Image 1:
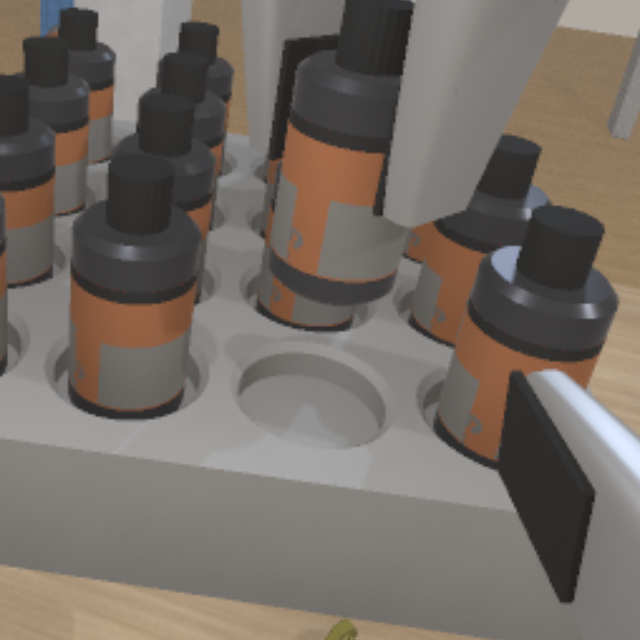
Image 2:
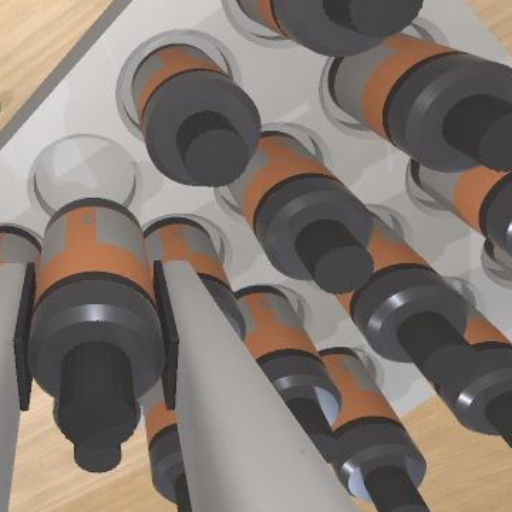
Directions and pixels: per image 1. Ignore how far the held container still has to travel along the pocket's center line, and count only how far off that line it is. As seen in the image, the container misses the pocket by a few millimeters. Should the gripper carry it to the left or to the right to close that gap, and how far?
To the right, 1.3 mm
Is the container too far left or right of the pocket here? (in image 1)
left
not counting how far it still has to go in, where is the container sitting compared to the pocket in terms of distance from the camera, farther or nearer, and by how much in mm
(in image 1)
farther, 2.2 mm
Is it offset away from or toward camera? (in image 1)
Away
